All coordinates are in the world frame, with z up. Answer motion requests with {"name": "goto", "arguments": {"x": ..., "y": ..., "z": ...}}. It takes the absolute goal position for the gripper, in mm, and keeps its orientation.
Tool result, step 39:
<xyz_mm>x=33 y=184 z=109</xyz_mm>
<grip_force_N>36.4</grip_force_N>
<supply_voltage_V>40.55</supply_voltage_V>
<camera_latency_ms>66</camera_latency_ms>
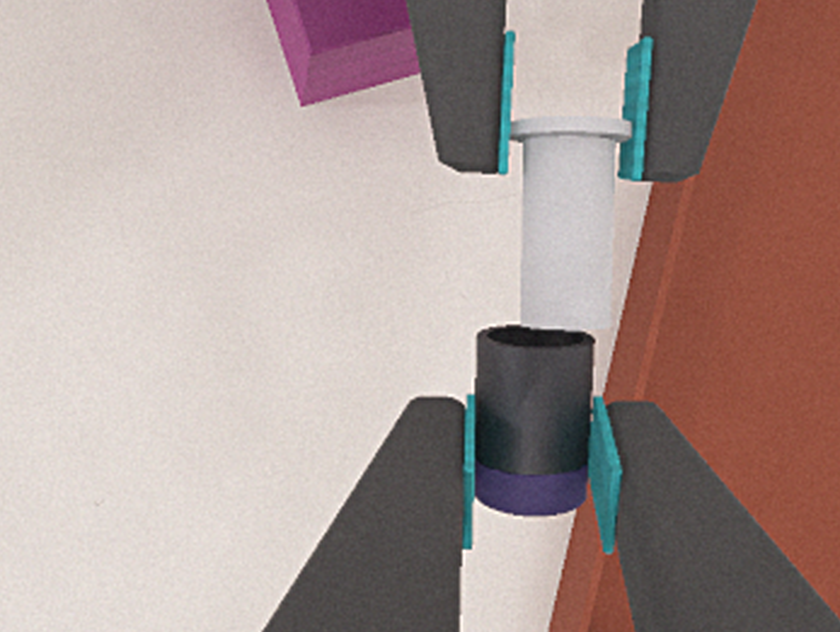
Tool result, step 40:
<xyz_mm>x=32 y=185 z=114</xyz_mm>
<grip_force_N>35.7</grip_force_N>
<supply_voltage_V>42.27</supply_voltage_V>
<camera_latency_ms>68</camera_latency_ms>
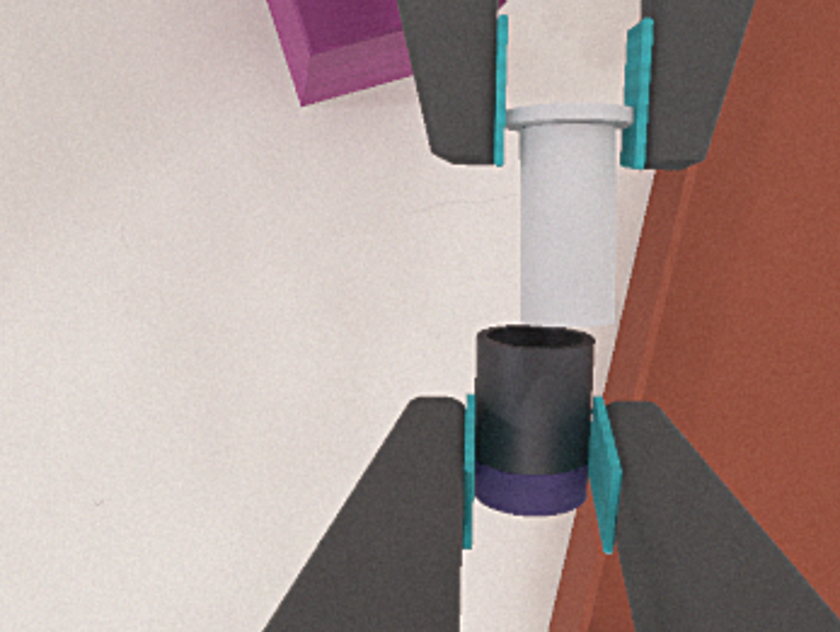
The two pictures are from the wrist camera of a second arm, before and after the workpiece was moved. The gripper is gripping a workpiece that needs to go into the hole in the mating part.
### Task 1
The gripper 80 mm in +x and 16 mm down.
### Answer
{"name": "goto", "arguments": {"x": 112, "y": 185, "z": 98}}
